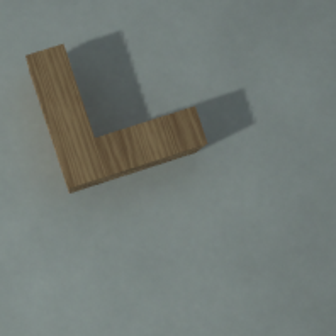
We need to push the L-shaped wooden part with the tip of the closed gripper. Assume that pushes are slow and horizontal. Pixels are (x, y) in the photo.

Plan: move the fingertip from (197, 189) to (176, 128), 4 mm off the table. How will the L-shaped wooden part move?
It slides, and turns counterclockwise by about 25° (seen from above).
